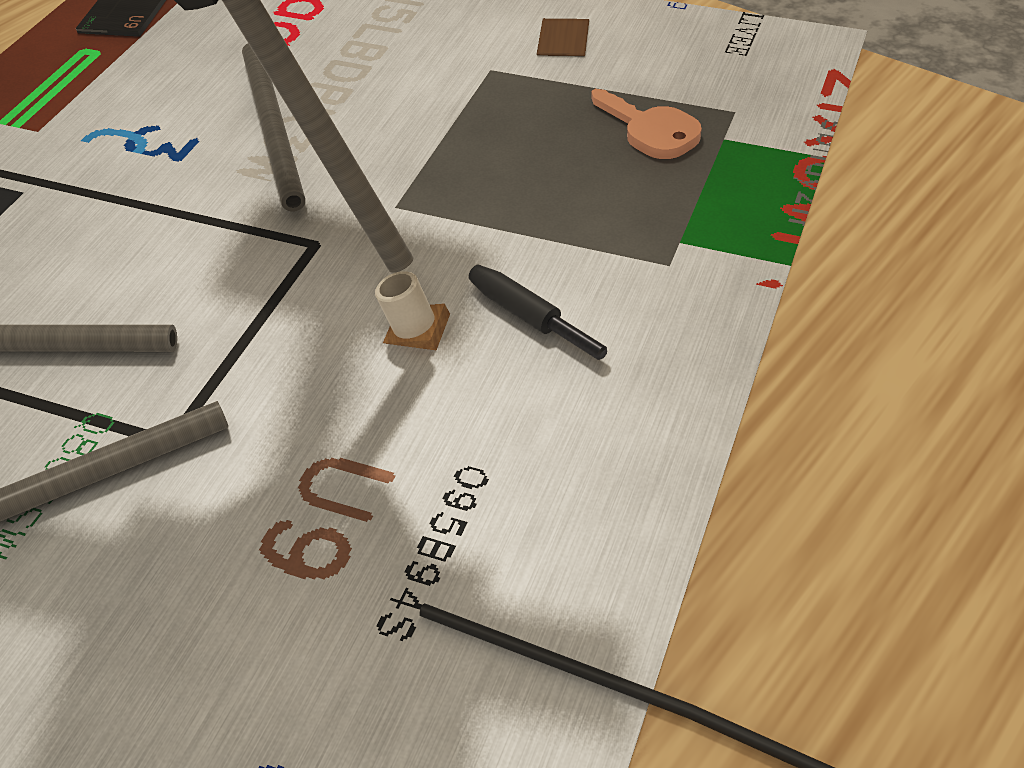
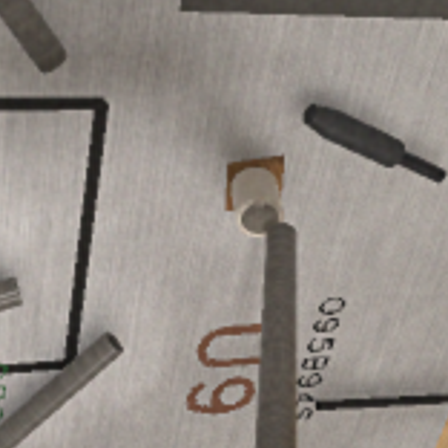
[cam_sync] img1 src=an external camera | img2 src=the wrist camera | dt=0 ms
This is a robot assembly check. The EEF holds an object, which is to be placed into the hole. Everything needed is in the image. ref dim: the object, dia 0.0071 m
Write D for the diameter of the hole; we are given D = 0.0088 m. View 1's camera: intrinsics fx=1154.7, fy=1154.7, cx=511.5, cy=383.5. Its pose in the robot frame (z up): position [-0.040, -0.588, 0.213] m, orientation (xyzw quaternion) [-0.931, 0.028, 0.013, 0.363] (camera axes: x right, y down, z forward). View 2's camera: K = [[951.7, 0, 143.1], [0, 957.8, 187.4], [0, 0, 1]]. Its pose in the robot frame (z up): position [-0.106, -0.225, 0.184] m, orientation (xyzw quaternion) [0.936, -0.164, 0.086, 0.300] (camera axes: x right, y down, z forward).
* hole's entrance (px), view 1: (395, 285)
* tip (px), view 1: (400, 263)
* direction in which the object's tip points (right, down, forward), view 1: [0.41, 0.71, 0.57]
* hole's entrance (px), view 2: (259, 218)
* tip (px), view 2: (281, 235)
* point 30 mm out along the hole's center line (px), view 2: (275, 302)
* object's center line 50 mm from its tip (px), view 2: (277, 385)
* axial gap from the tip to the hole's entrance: 6.9 mm
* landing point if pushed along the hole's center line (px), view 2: (278, 218)
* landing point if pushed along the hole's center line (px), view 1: (410, 283)

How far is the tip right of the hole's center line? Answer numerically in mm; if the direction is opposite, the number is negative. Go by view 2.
+4.1

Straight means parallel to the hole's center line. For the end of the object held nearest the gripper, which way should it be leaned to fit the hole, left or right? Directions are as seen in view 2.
right

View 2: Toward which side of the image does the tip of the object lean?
Right

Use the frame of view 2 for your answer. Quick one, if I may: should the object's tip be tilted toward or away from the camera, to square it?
Toward

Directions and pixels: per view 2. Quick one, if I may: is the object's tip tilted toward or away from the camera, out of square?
Away
